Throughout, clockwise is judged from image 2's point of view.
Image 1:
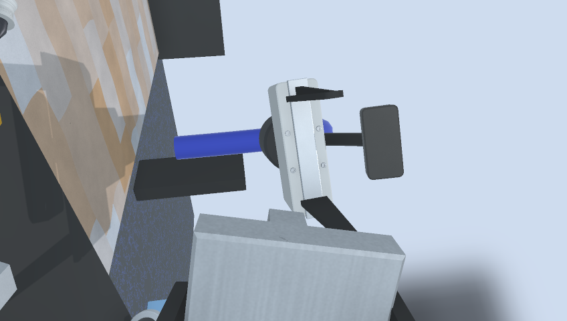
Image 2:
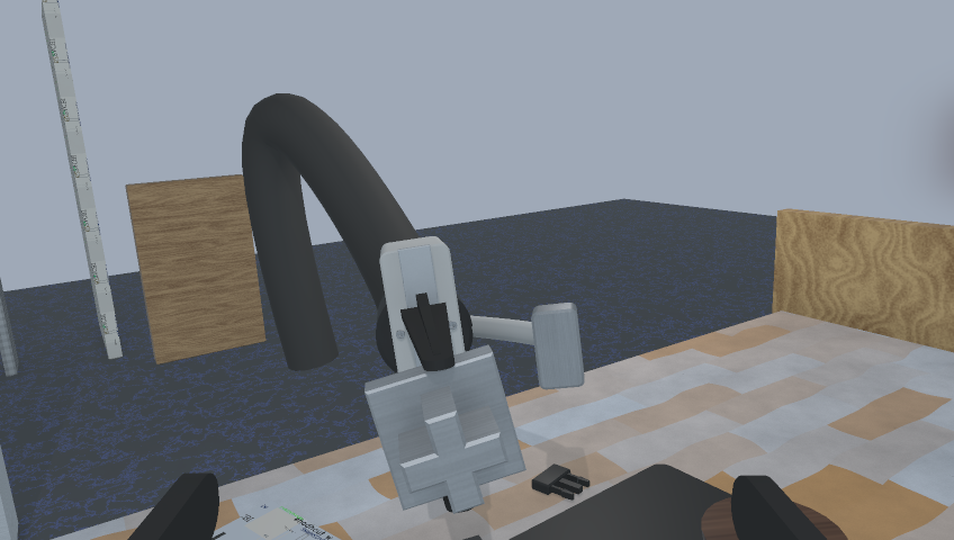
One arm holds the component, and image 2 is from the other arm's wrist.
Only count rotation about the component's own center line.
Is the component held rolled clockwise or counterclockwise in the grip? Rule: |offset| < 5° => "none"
counterclockwise
